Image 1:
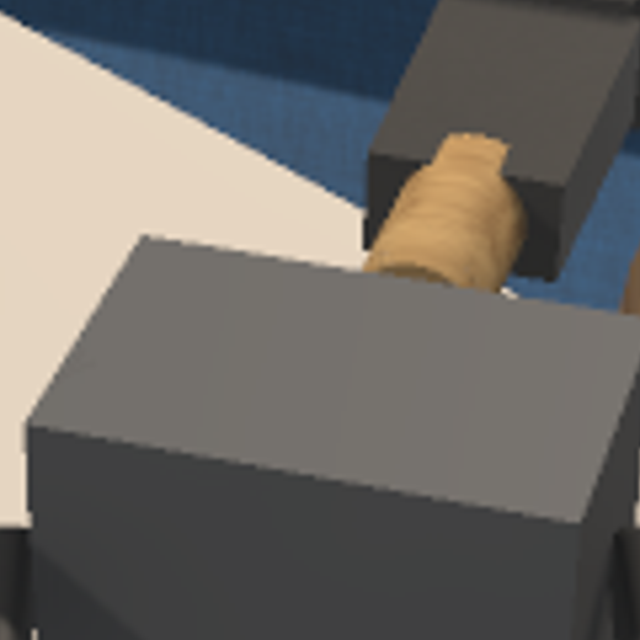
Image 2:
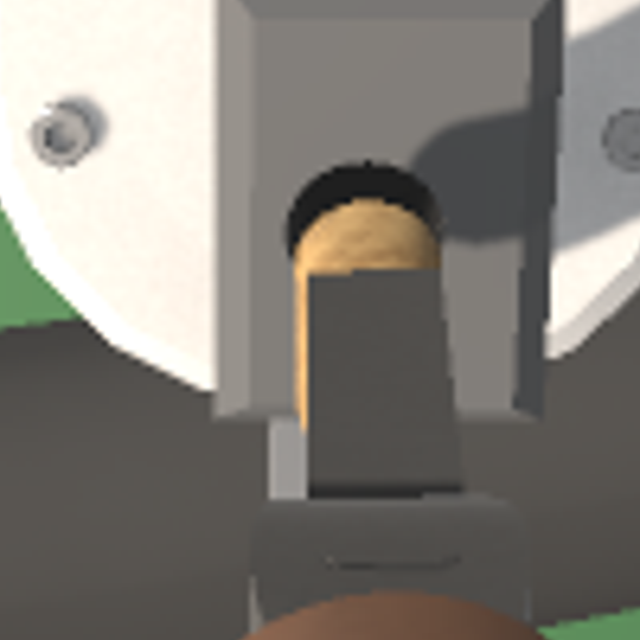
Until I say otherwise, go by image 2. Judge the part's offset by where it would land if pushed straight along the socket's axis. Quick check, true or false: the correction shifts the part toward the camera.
False
